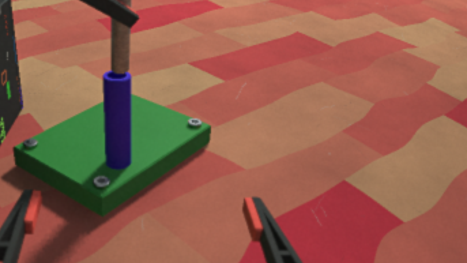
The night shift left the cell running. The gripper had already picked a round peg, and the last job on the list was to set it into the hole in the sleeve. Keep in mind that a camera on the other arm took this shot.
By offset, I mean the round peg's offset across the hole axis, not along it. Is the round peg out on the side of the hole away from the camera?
No
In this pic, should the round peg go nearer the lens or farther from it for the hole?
Farther
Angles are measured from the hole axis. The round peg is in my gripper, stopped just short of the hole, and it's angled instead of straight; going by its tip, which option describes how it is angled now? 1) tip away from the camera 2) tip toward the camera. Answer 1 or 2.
1
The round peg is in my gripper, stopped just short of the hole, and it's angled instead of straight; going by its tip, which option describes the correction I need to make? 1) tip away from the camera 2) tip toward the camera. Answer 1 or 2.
2
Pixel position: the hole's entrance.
[116, 75]
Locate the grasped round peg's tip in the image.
[119, 69]
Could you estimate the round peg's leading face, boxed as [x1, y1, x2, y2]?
[112, 65, 127, 73]
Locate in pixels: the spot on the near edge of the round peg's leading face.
[120, 73]
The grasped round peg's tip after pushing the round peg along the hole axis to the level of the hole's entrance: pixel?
[120, 80]
